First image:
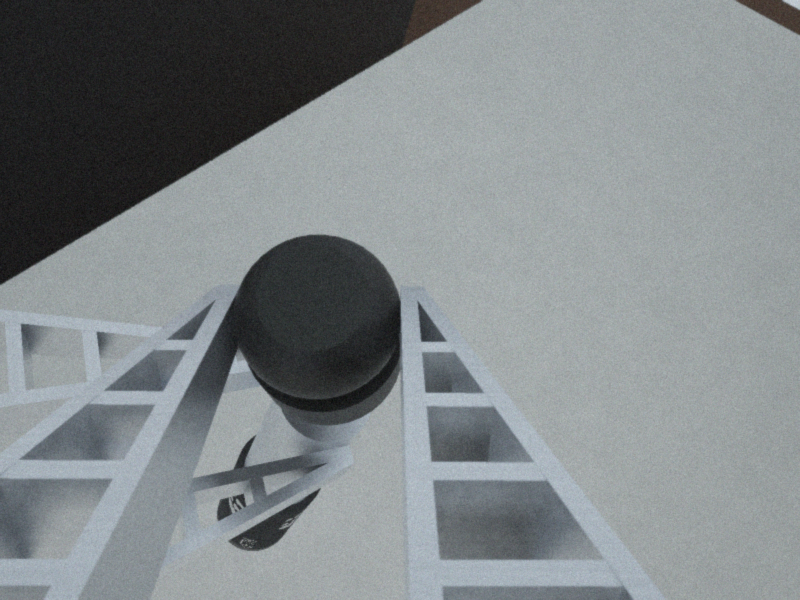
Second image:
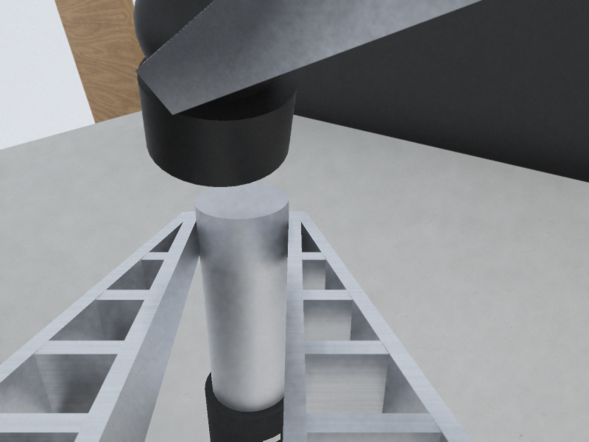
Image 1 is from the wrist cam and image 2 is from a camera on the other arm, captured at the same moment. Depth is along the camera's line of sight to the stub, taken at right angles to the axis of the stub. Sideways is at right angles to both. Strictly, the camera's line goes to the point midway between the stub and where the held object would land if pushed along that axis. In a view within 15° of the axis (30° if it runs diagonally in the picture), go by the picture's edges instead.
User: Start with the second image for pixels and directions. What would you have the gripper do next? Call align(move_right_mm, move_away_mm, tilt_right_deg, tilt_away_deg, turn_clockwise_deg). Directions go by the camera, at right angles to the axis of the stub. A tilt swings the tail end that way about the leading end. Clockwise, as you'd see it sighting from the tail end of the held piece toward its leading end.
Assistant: align(4.7, 1.2, -4, 21, 0)
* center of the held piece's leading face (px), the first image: [330, 353]
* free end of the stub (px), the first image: [326, 396]
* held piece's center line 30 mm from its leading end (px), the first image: [317, 312]
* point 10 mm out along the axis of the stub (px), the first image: [336, 380]
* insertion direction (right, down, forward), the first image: [-0.32, 0.50, 0.80]
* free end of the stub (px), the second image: [241, 198]
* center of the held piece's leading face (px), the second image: [219, 140]
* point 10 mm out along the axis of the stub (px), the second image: [240, 161]
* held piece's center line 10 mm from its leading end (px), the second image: [219, 104]
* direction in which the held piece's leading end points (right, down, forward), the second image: [-0.11, 0.68, 0.72]
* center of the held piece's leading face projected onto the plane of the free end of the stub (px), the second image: [223, 201]
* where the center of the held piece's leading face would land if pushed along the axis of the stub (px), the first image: [315, 381]
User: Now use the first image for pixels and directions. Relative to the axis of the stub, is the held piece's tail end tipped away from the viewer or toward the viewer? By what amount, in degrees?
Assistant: toward, 19°
